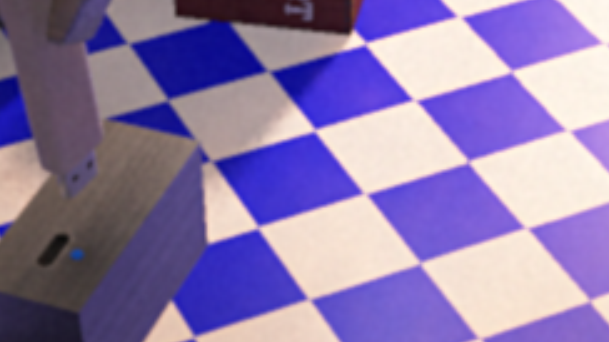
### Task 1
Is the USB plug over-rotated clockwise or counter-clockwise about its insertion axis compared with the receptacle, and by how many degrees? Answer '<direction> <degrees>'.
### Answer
clockwise 13
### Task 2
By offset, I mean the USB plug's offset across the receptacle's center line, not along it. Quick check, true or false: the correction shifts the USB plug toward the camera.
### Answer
True
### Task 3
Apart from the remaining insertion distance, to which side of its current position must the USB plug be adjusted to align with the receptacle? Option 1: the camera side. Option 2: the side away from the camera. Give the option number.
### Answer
1
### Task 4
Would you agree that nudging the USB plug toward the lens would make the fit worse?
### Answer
No
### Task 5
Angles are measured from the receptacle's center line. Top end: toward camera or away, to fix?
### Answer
away
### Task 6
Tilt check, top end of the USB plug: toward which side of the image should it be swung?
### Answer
Right
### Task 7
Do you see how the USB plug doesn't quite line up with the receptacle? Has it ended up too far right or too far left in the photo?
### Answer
It's ended up too far right.
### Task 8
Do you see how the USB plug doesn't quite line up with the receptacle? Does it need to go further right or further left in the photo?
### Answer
It needs to go further left.
